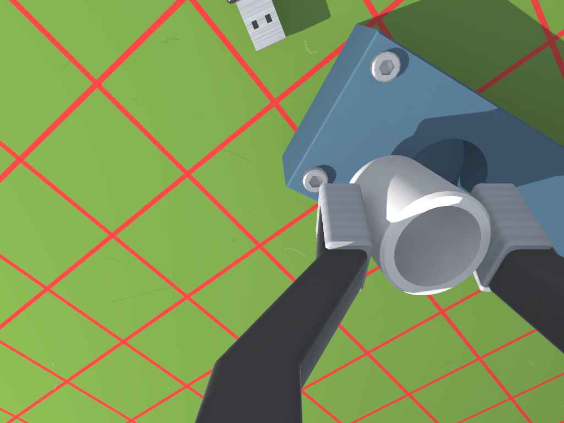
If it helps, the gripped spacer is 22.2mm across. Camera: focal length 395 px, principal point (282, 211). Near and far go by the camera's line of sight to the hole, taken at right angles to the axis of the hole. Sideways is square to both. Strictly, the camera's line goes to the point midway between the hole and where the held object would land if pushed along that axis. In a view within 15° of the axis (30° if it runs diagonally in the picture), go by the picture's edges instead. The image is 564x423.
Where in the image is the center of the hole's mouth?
(444, 180)
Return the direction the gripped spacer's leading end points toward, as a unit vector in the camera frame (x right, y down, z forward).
[-0.14, -0.40, 0.91]
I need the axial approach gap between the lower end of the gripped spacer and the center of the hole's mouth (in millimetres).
8 mm
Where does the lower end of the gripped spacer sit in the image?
(387, 199)
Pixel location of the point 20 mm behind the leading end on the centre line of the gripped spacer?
(426, 237)
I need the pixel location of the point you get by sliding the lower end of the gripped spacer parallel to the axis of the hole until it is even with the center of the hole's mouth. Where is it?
(379, 186)
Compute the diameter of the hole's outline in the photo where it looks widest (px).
92 px
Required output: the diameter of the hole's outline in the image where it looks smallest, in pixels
72 px
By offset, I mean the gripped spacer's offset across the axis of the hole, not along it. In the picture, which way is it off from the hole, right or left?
left
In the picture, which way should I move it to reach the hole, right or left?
right
